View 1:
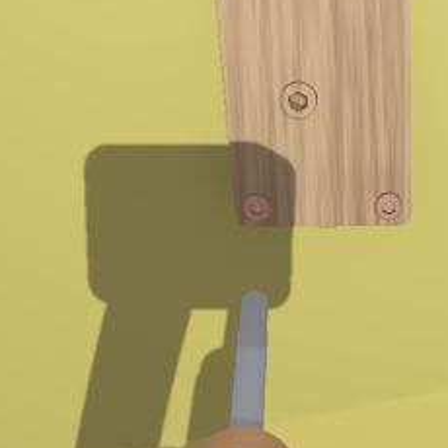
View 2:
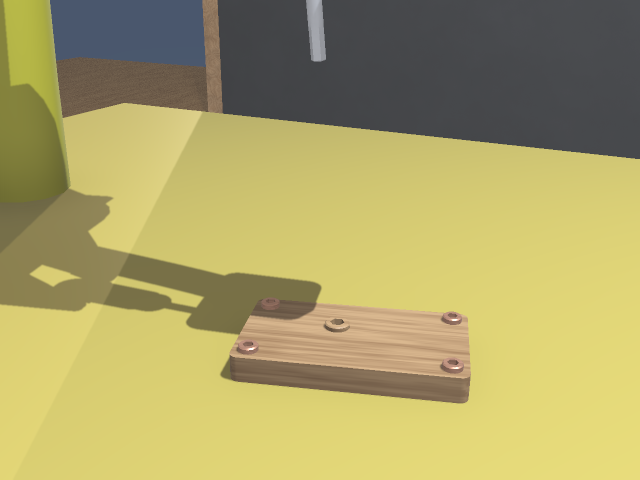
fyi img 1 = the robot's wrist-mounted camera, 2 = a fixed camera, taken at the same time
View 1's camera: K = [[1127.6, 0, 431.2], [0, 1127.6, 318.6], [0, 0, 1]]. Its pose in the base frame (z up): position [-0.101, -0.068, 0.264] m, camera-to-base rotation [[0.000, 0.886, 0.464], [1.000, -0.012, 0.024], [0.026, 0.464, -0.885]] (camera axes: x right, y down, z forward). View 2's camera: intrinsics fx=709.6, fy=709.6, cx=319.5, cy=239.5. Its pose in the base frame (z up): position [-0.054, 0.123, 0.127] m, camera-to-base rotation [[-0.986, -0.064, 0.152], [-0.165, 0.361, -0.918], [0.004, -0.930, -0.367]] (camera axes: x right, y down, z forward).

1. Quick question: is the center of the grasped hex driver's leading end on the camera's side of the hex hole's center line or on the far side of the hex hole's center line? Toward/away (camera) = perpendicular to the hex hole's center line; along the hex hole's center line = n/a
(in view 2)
Far side

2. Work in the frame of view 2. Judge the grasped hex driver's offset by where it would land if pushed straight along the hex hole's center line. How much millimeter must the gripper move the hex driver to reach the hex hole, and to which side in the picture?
6.8 mm to the right

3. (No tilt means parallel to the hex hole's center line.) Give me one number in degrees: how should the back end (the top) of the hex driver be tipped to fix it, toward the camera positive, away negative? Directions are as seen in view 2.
-3°

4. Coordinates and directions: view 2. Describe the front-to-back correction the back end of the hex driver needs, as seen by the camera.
Leaning away from the camera

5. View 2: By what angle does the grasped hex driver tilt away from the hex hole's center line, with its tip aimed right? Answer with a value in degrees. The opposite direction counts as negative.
5

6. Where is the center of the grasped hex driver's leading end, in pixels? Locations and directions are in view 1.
(255, 300)

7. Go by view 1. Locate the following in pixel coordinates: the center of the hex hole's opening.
(298, 101)

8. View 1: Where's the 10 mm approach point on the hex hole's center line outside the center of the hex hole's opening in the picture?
(294, 115)

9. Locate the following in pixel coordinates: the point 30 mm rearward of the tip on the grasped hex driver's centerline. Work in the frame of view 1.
(248, 409)

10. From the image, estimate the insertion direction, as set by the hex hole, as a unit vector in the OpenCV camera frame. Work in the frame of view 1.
[-0.03, -0.46, 0.89]

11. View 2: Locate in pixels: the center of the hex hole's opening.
(337, 321)

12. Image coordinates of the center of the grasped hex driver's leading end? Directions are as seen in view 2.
(318, 60)

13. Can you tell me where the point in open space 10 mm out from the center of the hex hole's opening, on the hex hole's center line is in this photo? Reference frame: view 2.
(337, 295)

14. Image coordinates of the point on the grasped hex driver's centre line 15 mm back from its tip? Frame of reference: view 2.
(314, 8)

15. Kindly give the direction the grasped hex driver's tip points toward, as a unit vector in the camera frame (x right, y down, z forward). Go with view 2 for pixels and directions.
[0.08, 0.90, 0.42]

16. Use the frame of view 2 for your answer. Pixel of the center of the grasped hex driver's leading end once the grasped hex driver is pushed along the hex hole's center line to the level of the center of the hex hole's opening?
(317, 319)

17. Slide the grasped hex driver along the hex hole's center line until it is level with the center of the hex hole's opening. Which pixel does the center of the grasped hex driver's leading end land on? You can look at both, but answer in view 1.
(297, 130)
